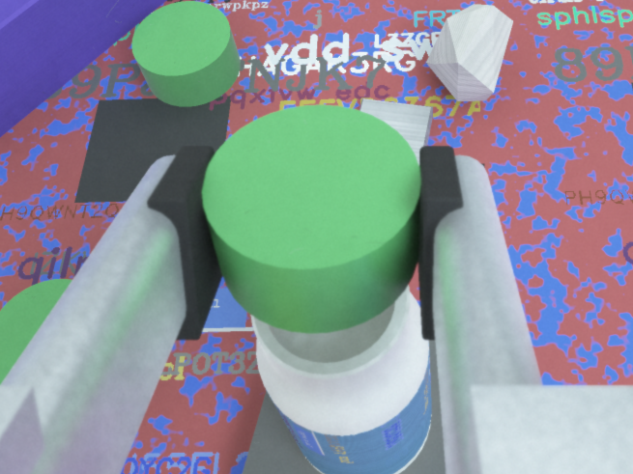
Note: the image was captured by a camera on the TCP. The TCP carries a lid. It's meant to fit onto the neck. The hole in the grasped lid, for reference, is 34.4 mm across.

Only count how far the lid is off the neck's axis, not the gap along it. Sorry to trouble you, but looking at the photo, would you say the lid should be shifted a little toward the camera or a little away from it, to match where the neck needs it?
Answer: toward
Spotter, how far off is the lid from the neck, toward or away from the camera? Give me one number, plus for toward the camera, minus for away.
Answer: -2.7 mm
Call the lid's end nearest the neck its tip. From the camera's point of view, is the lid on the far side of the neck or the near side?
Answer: The far side
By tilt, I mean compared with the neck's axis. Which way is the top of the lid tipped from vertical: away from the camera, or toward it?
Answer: away
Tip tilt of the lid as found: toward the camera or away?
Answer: As found, the tip is tilted 9° toward the camera.
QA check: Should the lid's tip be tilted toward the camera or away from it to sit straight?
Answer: The tip should be tilted 9° away from the camera.
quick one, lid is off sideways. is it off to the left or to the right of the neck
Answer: to the right
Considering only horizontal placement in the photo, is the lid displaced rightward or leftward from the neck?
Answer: It's displaced rightward.
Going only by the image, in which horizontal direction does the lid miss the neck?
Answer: Rightward
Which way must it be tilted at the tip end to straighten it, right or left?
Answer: right
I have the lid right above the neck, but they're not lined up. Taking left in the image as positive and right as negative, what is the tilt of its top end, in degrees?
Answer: -5°
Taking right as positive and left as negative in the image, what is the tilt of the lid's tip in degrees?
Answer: -5°
